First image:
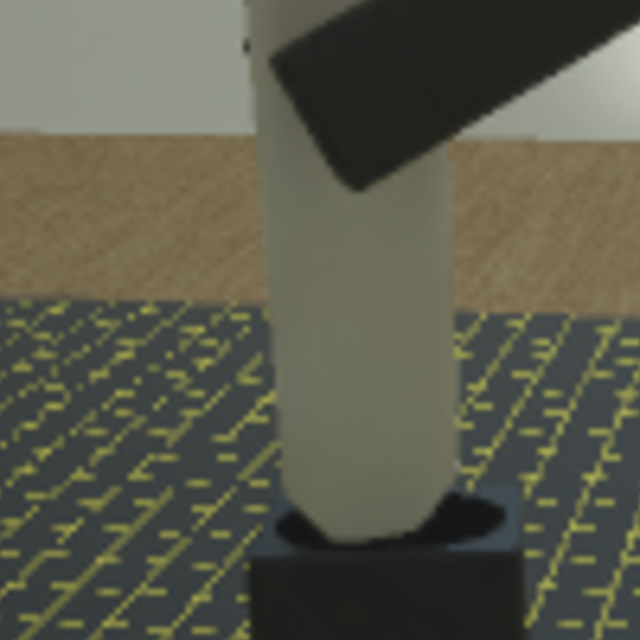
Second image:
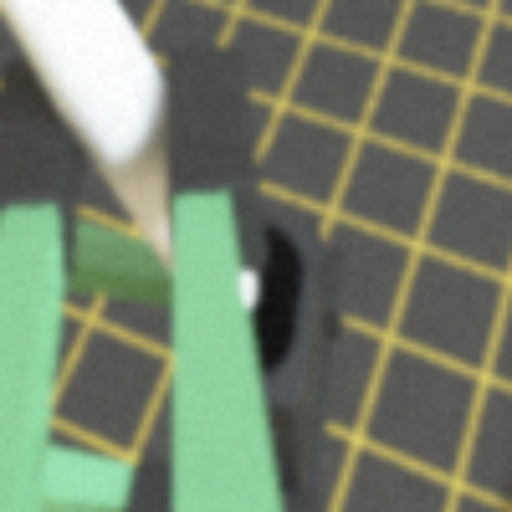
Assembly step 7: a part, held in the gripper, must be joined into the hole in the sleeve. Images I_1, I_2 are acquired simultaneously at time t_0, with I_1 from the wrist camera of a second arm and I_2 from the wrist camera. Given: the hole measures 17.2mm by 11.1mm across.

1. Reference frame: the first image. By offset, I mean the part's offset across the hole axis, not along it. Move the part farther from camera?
Yes
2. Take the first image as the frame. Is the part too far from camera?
No
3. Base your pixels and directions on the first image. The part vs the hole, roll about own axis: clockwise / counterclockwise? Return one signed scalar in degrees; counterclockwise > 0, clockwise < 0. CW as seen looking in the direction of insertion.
14
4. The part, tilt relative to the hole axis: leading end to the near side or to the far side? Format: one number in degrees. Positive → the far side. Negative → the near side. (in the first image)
16
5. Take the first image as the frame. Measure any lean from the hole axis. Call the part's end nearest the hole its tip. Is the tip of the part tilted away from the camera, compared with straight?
Yes
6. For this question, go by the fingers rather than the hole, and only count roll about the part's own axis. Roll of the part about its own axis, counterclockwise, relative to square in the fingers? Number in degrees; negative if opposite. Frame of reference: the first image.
0
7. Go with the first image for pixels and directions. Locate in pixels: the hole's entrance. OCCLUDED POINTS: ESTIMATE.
[391, 520]
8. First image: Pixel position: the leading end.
[374, 521]
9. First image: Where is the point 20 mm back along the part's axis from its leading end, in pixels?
[361, 279]
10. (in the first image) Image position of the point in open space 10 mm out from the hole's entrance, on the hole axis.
[385, 390]
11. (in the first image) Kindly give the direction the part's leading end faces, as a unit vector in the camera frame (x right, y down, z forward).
[0.00, 0.92, 0.39]
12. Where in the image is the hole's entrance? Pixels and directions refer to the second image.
[250, 297]
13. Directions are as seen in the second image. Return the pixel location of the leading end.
[234, 281]
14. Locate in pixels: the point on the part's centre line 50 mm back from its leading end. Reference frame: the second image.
[71, 28]
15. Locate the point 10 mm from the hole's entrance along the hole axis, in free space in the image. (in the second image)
[247, 256]
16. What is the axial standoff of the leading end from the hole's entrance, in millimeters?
0.8 mm
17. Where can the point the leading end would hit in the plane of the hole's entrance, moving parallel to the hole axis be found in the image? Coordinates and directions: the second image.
[234, 284]
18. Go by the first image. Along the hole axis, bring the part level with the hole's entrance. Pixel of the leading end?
[375, 531]
